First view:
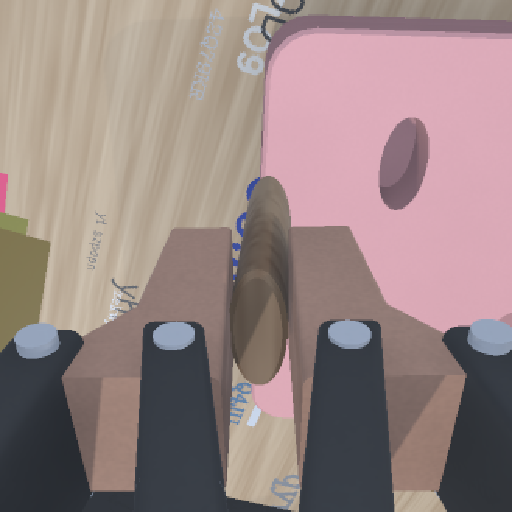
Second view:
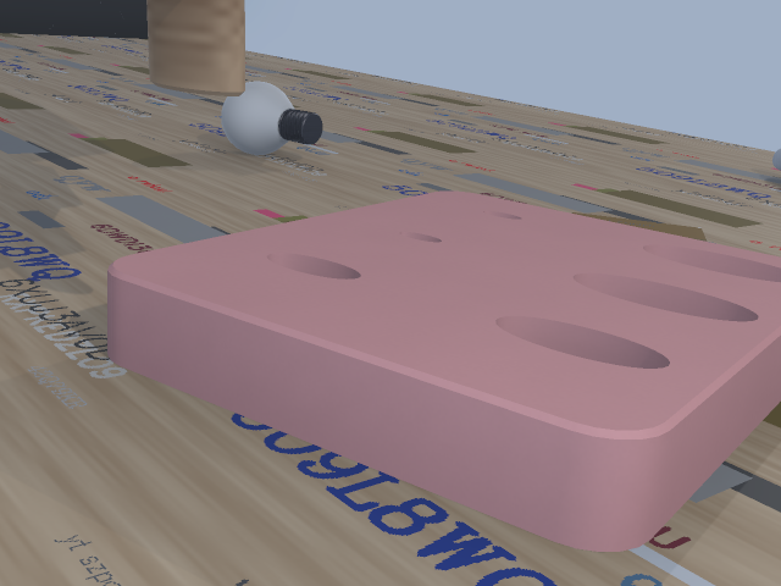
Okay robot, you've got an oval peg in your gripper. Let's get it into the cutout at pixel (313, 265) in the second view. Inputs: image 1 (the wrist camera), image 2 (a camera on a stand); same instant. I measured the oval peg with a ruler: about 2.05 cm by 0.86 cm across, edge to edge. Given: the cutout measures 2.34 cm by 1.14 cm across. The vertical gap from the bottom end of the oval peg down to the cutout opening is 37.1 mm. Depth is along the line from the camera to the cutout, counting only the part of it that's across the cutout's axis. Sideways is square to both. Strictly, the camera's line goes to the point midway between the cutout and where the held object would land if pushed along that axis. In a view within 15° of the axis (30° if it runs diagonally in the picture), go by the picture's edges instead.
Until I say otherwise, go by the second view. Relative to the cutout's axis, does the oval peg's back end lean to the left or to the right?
left
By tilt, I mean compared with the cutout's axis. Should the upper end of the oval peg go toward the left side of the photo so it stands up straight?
No
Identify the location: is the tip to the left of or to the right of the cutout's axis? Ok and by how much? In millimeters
23 mm left
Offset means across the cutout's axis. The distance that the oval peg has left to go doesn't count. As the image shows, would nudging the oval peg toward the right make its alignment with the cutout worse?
No
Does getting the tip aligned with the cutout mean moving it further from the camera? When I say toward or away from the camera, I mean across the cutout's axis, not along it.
yes
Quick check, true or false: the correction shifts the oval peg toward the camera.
False
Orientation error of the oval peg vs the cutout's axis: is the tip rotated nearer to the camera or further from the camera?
further
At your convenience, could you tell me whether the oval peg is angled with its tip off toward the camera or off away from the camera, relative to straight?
Away
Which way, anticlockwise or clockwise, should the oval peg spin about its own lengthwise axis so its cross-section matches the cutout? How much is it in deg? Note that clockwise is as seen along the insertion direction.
3° clockwise
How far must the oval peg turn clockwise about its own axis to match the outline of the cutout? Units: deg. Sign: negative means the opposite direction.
3
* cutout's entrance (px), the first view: [403, 165]
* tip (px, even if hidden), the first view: [268, 225]
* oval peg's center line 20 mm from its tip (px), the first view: [263, 278]
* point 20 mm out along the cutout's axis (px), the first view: [422, 199]
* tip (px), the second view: [196, 89]
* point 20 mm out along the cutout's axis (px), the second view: [318, 170]
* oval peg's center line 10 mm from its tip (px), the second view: [195, 29]
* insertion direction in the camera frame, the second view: [-0.08, 0.95, 0.29]
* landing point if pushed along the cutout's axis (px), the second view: [191, 295]
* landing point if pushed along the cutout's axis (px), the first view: [266, 157]
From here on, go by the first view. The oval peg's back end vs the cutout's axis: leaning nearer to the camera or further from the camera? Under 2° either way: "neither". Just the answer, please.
neither
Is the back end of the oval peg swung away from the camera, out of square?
No
